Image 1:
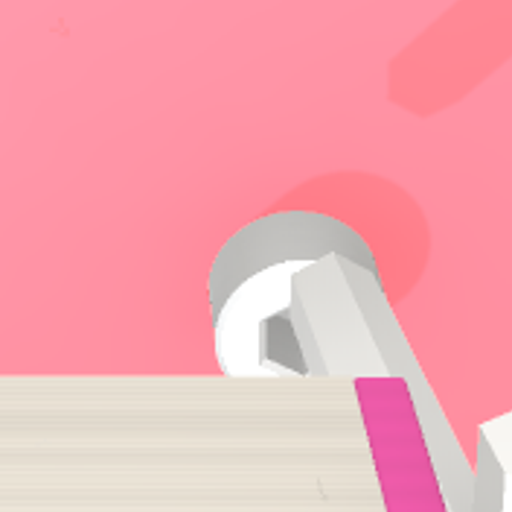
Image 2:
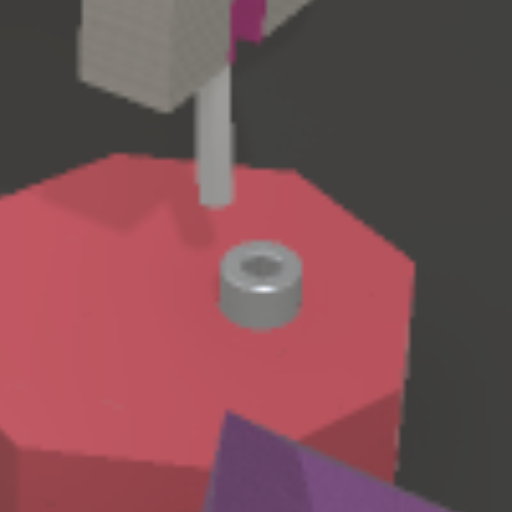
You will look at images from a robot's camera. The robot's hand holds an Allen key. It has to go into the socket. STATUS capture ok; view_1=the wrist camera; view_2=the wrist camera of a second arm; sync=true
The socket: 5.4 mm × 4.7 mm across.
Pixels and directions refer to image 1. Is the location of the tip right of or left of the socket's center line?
Right
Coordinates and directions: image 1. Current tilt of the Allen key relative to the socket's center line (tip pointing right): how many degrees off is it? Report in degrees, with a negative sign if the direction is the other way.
-4.2
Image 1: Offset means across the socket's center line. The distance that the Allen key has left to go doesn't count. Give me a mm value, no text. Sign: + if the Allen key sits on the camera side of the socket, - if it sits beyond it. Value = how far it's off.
7.4
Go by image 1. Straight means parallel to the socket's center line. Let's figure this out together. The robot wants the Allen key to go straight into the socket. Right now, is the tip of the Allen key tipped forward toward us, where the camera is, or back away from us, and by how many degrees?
Back away from us, 5.1 degrees.
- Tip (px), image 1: (329, 292)
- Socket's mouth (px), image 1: (305, 342)
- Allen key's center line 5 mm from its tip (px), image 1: (349, 337)
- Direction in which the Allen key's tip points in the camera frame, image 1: [-0.05, -0.27, 0.96]
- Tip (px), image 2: (216, 200)
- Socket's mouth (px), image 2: (262, 263)
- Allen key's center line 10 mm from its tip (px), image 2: (214, 131)
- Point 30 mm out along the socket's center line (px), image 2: (273, 63)
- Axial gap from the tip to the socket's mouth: 6.6 mm
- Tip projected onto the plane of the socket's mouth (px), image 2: (213, 243)
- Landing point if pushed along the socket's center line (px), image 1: (313, 230)
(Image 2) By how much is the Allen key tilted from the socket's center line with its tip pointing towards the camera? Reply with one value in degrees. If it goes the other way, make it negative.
5.5
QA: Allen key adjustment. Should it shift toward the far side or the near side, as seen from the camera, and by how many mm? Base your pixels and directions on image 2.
Near side, 4.0 mm
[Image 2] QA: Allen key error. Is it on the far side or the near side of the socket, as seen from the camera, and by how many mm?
Far side, 4.0 mm
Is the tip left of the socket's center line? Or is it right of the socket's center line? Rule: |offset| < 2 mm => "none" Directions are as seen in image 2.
Left
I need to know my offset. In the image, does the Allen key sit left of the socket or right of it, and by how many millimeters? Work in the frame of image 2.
Left of it, 6.5 mm
